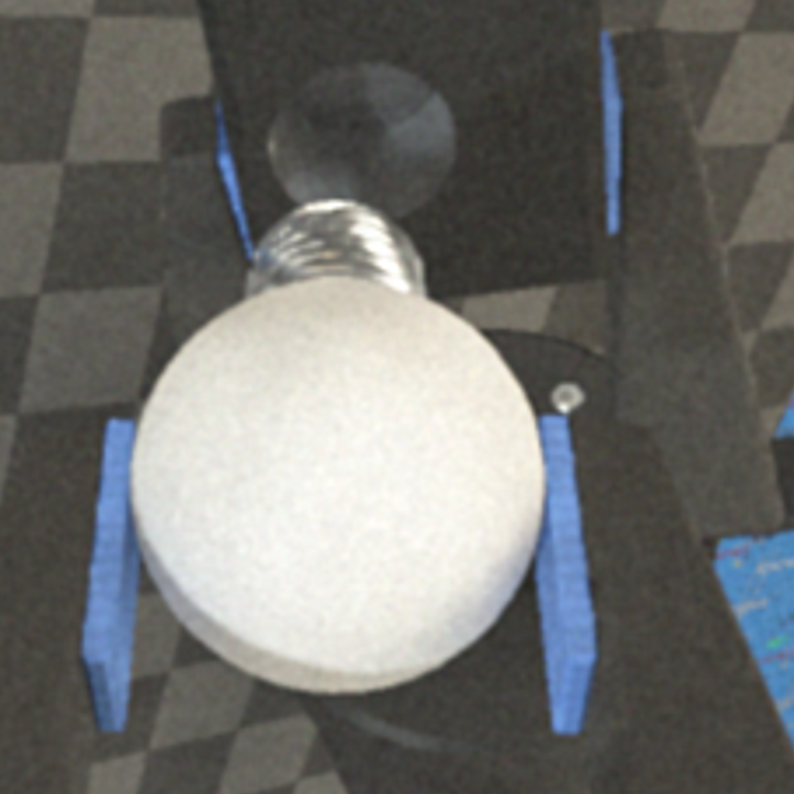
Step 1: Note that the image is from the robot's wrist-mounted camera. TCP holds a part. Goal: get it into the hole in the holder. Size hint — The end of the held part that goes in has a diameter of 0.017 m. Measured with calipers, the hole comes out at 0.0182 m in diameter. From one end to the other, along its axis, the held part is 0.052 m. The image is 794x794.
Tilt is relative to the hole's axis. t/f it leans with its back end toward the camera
true
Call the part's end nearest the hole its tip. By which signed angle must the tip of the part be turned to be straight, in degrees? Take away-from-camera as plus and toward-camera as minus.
-11°
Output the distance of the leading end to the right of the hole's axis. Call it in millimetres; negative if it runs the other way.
-3.0
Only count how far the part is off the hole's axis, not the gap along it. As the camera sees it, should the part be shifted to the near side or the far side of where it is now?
the near side
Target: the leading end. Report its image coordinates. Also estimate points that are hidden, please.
(334,278)
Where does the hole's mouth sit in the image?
(362,147)
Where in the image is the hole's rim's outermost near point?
(361,63)
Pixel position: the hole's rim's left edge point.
(270,150)
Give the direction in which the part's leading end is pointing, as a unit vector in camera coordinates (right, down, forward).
[0.06, -0.55, 0.83]
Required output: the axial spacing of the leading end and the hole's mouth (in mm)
12.1
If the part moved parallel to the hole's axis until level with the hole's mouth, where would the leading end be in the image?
(333,206)
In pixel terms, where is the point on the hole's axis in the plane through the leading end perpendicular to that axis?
(364,218)
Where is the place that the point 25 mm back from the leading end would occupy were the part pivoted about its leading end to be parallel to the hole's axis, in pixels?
(335,455)
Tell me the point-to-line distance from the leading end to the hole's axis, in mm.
7.4
